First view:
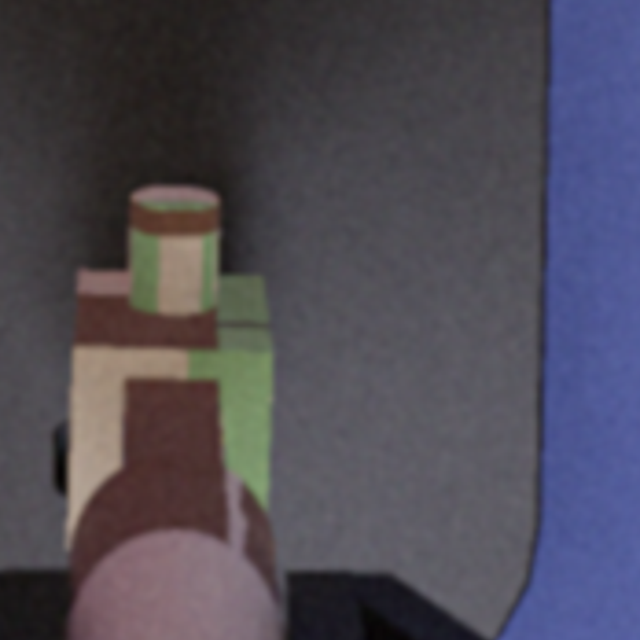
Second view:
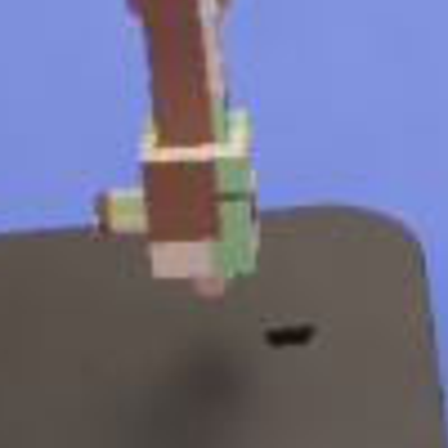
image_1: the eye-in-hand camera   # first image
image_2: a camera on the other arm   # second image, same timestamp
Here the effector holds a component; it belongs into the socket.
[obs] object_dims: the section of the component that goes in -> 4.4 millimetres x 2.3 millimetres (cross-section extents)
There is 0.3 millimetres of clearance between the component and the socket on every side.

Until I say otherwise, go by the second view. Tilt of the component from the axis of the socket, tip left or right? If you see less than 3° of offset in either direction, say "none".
none
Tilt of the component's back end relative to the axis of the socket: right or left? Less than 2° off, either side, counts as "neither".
neither
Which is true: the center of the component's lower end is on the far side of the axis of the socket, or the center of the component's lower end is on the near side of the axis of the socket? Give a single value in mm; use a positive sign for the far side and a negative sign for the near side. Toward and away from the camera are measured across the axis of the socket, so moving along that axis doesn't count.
5
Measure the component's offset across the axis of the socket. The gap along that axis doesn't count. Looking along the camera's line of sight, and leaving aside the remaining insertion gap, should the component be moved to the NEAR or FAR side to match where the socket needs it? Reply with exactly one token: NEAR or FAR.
NEAR
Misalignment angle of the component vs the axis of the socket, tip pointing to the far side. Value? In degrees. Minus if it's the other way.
-2
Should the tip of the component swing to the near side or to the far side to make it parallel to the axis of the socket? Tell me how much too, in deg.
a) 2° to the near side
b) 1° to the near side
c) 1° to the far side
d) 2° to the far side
d
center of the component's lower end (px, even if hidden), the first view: [167, 341]
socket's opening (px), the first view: [82, 459]
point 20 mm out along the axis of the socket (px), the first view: [58, 590]
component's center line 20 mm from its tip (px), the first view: [170, 467]
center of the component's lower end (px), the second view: [210, 290]
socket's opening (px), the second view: [289, 336]
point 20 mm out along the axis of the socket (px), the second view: [271, 167]
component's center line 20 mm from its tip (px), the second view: [191, 116]
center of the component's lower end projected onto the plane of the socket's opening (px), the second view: [214, 317]
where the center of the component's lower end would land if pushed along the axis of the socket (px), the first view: [169, 324]
